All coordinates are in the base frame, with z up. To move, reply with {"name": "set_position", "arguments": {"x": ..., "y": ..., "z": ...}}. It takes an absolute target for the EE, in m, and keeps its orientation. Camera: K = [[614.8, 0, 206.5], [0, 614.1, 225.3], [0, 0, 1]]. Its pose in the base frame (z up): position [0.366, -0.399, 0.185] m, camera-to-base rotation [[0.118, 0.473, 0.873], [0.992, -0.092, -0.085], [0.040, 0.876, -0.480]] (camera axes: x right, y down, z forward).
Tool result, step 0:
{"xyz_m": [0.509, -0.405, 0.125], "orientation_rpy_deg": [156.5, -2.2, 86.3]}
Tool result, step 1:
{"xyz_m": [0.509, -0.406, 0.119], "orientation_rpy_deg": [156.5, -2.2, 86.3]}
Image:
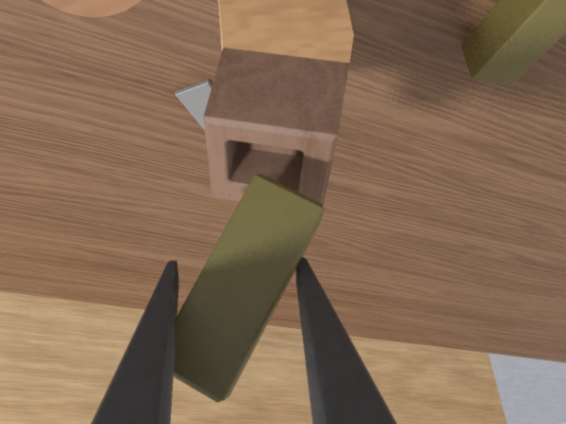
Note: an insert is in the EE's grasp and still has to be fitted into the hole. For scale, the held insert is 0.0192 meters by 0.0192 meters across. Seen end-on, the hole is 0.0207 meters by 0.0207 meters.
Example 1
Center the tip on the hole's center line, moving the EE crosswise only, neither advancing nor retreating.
{"name": "set_position", "arguments": {"x": 0.514, "y": -0.415, "z": 0.117}}
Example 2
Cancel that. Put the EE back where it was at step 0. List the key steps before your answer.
Now at [0.509, -0.406, 0.119]
Move by [0.000, 0.001, 0.006]
x: 0.509 + 0.000 = 0.509
y: -0.406 + 0.001 = -0.405
z: 0.119 + 0.006 = 0.125
Final answer: {"name": "set_position", "arguments": {"x": 0.509, "y": -0.405, "z": 0.125}}
